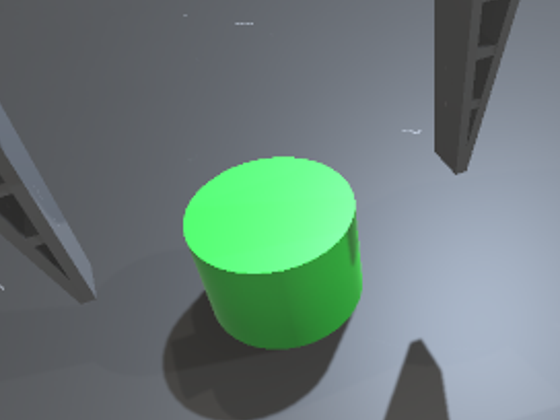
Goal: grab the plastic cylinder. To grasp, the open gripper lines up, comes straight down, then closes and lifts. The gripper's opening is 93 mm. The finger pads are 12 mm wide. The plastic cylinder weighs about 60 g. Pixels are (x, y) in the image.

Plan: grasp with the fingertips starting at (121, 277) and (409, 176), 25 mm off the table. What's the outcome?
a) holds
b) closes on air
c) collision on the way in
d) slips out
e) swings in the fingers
a
